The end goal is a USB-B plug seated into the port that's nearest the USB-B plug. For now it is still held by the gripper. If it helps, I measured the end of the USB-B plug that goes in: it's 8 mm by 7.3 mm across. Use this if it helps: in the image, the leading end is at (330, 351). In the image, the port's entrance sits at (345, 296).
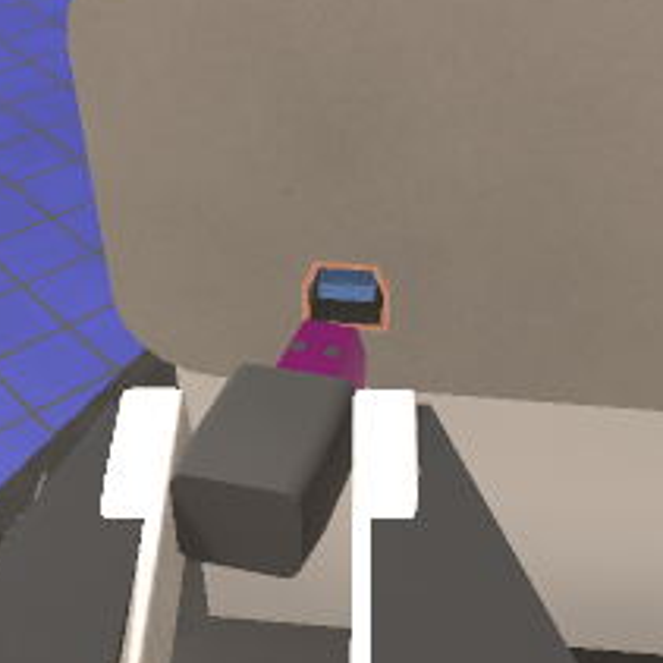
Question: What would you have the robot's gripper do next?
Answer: Swing the USB-B plug's tail end 10.4° right and 7.9° away from the camera, pivoting on its leading end. Shift the USB-B plug 0.6 mm right and 0.8 mm towards the camera. Then push it straight in.

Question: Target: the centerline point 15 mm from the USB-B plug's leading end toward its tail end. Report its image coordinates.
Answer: (288, 429)

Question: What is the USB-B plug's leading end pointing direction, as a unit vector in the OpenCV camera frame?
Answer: [0.24, -0.54, 0.81]

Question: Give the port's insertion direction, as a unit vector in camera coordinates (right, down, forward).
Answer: [0.08, -0.69, 0.72]

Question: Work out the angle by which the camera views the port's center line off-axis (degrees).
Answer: 38.3

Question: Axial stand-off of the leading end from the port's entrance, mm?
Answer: 8.8 mm

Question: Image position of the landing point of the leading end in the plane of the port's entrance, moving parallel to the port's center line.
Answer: (339, 300)
